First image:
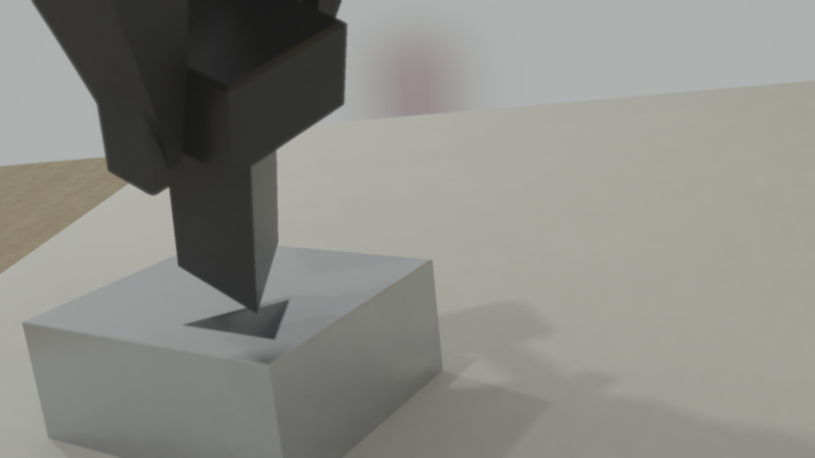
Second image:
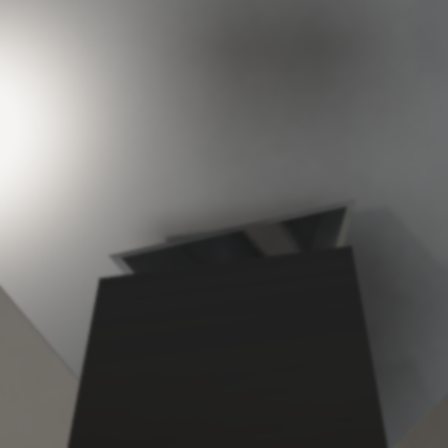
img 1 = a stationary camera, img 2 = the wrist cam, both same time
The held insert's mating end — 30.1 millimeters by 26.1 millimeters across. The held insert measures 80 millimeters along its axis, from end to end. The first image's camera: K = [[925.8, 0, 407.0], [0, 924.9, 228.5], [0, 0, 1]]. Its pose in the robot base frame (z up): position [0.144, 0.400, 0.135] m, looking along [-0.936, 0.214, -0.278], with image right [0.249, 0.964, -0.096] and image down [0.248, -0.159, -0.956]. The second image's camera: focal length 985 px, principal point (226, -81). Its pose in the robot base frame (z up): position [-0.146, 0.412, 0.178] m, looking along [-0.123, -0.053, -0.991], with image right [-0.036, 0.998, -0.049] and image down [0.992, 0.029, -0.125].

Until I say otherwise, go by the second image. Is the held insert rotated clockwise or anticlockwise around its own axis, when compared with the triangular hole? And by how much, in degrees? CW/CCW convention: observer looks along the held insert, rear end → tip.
clockwise, 5°
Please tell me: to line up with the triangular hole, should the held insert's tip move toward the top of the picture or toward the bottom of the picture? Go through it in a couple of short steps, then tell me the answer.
Tip at (235, 321), triangular hole at (248, 302)
Gap along the axis ≈ 14.0 mm
Pushed straight in, it lands at (239, 292)
Its miss has a component of 9.9 px toward the top of the picture
Scale that way ≈ 7.75 px/mm
Offset = 9.9 / 7.75 = 1.3 mm
Final answer: down
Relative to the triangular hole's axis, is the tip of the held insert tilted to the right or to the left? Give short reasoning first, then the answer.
Tip at (235, 321)
10 mm back along its center line: (236, 385)
If it were straight, that would be at (232, 346)
The difference has a component of 3.6 px to the right
At about 9.01 px/mm, that's 3.6 / 9.01 = 0.4 mm
Its rear end leans asin(0.4 / 10) = 2° that way, so its tip points to the left
Final answer: left
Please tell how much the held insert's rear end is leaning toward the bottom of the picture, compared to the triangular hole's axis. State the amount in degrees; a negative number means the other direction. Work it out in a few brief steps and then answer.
Tip at (235, 321)
10 mm back along its center line: (236, 385)
If it were straight, that would be at (232, 346)
The difference has a component of 42.0 px toward the bottom of the picture
At about 9.49 px/mm, that's 42.0 / 9.49 = 4.4 mm
Its rear end leans asin(4.4 / 10) = 26° that way, so its tip points toward the top of the picture
Final answer: 26
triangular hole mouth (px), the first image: (249, 319)
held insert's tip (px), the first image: (238, 273)
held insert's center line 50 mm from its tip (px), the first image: (229, 128)
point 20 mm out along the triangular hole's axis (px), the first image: (239, 253)
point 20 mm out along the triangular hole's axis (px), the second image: (244, 347)
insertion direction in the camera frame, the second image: [0.05, 0.12, 0.99]
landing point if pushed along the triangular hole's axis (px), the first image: (245, 318)
